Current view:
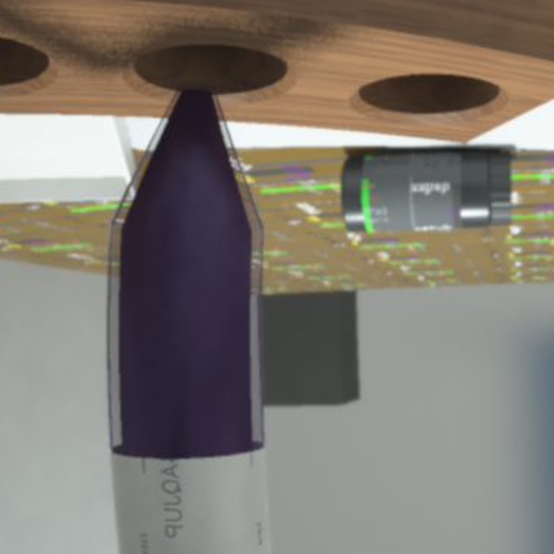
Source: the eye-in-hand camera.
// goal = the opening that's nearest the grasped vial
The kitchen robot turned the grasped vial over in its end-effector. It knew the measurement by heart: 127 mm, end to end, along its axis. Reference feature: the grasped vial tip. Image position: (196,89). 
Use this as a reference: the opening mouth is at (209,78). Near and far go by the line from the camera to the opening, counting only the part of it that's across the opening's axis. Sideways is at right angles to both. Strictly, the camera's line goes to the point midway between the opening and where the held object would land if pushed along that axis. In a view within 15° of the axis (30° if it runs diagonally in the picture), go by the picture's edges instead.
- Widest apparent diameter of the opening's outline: 154 px
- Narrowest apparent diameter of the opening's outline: 55 px
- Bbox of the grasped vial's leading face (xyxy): [178, 83, 215, 95]
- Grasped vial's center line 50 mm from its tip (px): (184,369)
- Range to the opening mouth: 14.8 cm
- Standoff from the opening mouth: 3.9 mm
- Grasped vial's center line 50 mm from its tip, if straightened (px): (191,369)
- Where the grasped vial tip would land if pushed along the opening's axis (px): (198,69)
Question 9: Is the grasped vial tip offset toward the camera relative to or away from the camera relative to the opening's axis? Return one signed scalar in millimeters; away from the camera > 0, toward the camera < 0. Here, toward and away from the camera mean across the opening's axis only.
-4.4
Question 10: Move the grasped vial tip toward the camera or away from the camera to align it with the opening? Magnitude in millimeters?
Away, 4.4 mm
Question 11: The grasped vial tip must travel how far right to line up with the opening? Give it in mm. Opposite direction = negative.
2.3
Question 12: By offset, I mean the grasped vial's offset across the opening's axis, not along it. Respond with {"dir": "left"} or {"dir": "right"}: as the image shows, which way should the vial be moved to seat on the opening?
{"dir": "right"}
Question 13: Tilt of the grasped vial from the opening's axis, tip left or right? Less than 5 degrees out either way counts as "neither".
neither
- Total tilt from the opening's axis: 2 degrees
